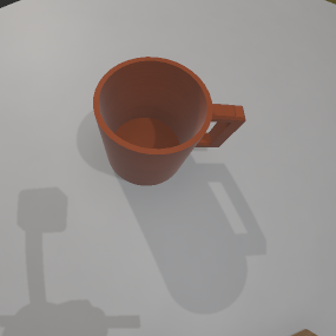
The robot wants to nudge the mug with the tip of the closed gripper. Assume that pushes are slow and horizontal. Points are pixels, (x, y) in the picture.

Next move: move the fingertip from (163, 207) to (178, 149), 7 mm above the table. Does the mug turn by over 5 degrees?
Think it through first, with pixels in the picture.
In the picture, it goes mostly up.
The center of mass is at (156, 132). Projected to the push's height, it's at (153, 146).
The push's line passes right of the center of mass.
Pushing up, right of the center of mass, turns it counterclockwise.
Answer: Yes.
